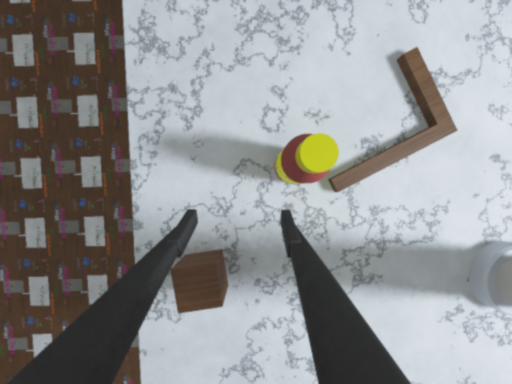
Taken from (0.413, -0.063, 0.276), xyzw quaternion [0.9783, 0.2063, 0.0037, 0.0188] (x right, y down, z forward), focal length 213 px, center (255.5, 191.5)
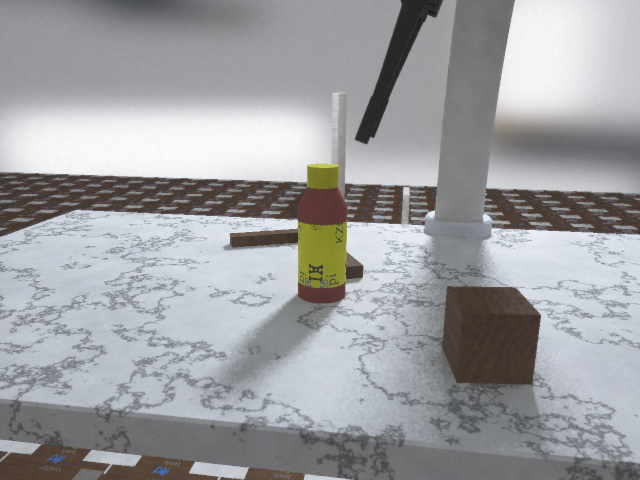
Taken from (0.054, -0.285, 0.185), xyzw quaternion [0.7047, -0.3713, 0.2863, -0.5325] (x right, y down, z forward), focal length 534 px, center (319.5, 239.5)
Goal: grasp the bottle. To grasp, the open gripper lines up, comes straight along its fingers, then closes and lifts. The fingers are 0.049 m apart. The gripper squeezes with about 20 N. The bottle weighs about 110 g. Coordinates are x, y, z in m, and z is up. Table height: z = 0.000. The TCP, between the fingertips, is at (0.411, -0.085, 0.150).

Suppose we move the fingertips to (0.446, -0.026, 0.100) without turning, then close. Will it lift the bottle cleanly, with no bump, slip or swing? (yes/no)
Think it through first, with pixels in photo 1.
Open fingertips: (281, 158) and (340, 159)
Their height above the table: 0.100 m
Way in: clear.
The fingers overlap it by 0.024 m from their tips.
Width at the pads: 0.027 m
Once gripped, the pads press on it head-on.
Weight: about 110 g
Center of mass: (300, 162)
The pads can hold that.
Answer: yes

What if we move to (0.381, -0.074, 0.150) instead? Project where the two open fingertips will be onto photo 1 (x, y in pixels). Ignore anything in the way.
(157, 178) and (240, 178)
